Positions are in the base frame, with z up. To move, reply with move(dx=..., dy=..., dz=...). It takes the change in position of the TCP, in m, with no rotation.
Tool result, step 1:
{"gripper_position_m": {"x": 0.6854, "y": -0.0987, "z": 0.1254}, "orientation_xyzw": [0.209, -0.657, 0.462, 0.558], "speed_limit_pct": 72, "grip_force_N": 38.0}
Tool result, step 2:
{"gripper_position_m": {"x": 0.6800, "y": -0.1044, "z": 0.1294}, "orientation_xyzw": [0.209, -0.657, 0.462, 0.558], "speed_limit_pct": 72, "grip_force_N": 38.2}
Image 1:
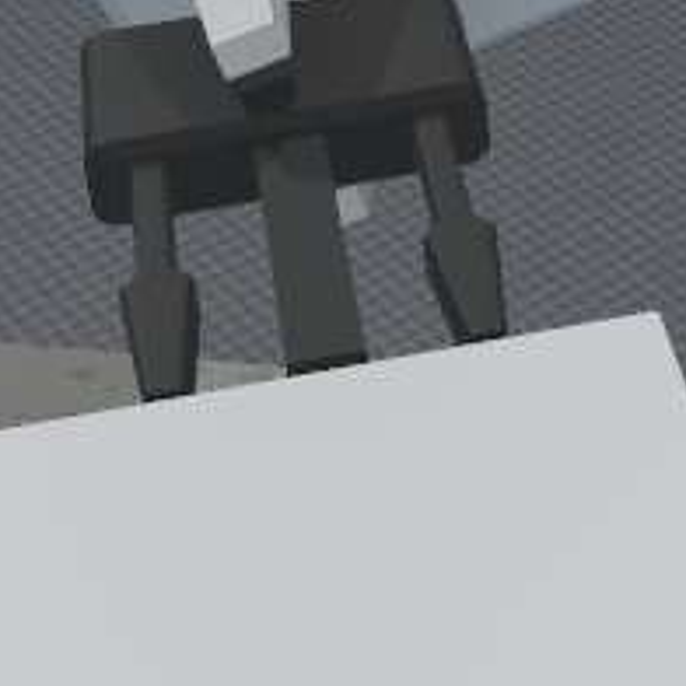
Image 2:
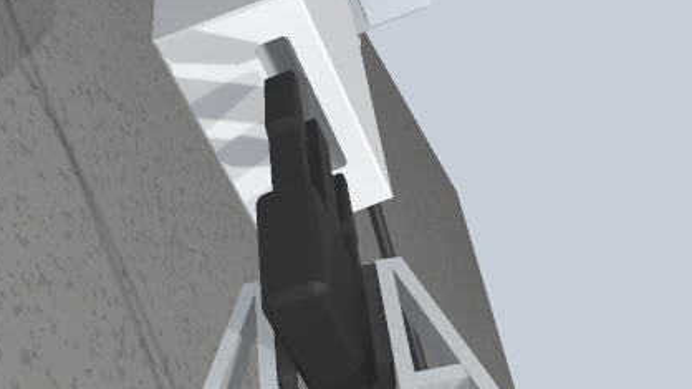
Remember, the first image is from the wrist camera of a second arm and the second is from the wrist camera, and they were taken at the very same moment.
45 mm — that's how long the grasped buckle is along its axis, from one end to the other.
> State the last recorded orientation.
[0.209, -0.657, 0.462, 0.558]
